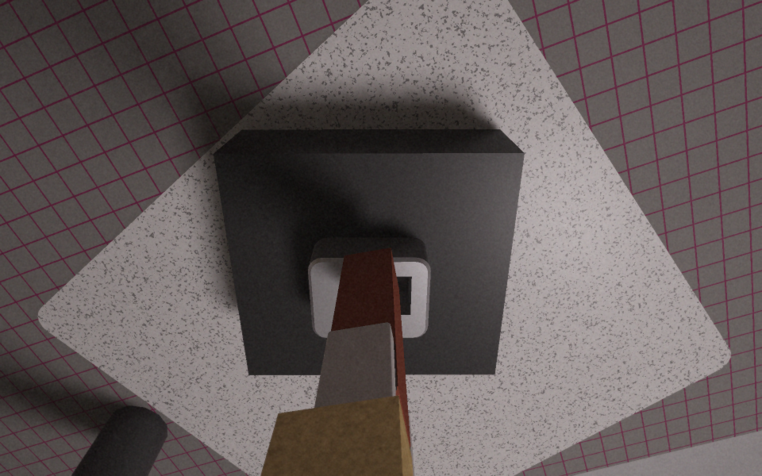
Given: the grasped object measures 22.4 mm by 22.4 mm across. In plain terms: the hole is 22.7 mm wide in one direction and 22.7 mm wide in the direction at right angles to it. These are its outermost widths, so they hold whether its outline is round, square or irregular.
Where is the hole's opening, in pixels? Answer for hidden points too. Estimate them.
[388, 296]
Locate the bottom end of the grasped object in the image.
[372, 272]
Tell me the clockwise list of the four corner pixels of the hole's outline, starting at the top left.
[365, 276], [411, 276], [410, 314], [366, 314]
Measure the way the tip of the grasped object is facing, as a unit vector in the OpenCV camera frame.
[0.00, -0.37, 0.93]
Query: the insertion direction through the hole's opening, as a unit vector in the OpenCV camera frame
[0.00, -0.43, 0.90]
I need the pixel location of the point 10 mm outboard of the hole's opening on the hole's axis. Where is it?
[388, 307]
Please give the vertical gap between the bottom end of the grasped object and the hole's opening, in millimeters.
5 mm
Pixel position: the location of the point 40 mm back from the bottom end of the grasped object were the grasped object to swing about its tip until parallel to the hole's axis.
[370, 322]
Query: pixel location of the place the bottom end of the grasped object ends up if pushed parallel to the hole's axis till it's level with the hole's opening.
[372, 268]
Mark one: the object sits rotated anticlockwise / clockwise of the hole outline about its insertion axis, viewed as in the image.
anticlockwise
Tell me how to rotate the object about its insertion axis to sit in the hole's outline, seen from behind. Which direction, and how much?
Clockwise, 10.4 degrees
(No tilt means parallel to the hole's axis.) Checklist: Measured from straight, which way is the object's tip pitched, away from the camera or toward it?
The tip is pitched 3.7° away from the camera.
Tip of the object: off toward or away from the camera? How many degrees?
Away, 3.7°
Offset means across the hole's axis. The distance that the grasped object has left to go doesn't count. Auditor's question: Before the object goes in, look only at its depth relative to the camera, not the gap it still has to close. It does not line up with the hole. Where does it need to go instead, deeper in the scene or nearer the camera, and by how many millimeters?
Deeper in the scene, 16 mm
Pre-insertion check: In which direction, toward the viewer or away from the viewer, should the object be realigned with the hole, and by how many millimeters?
Away from the viewer, 16 mm
